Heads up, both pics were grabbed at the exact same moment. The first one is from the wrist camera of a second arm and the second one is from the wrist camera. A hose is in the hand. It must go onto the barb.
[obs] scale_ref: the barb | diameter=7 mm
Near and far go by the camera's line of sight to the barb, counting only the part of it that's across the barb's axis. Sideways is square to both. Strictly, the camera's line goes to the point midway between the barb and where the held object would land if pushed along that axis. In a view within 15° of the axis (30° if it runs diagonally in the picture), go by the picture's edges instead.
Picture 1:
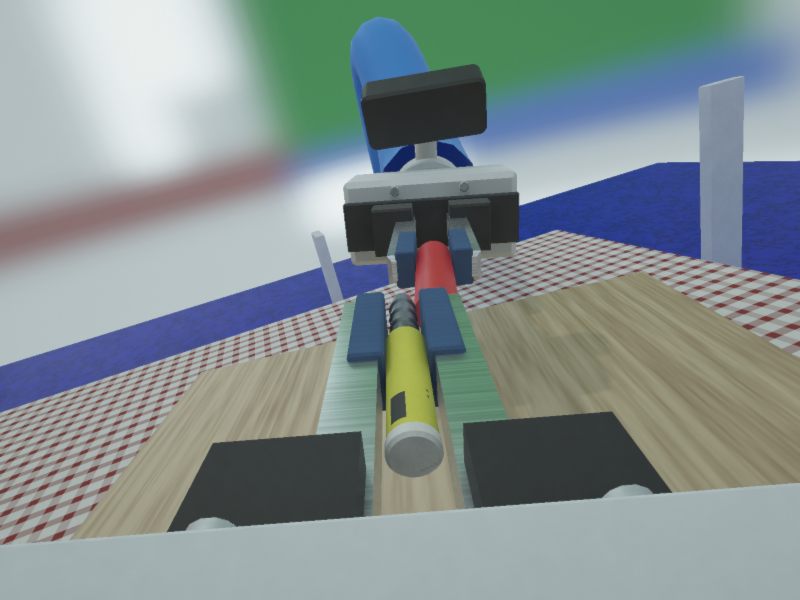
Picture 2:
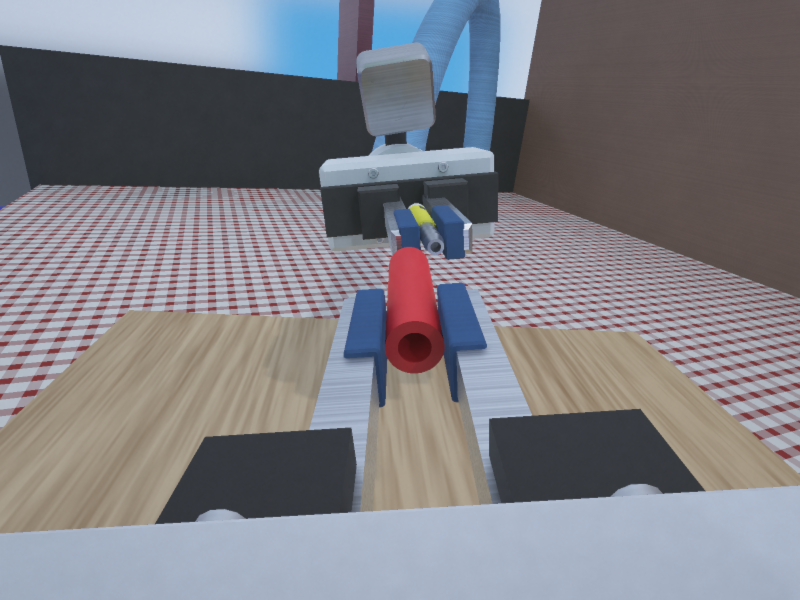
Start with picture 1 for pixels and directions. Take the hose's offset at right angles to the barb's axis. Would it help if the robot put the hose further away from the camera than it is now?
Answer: No
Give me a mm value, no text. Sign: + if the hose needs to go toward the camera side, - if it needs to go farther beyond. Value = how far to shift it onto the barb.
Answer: 5.8
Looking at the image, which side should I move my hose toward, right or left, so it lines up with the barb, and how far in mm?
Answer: Left, 8.8 mm
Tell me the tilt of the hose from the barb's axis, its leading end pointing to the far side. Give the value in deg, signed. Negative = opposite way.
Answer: -2
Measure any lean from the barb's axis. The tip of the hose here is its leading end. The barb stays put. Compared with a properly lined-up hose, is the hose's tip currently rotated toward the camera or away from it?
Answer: The tip is rotated 2° toward the camera.
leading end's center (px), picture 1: (437, 313)
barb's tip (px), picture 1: (402, 302)
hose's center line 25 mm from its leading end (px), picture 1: (435, 283)
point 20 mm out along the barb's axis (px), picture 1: (400, 276)
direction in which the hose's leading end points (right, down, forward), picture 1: [-0.05, 0.36, -0.93]
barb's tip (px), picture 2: (435, 247)
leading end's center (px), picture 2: (408, 265)
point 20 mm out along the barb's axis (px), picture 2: (446, 265)
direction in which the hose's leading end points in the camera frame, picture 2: [-0.01, -0.39, 0.92]
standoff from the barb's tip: 1.8 mm
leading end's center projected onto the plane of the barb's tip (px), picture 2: (408, 264)
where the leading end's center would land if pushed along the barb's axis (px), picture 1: (438, 316)
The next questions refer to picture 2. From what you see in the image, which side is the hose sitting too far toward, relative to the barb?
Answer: The left
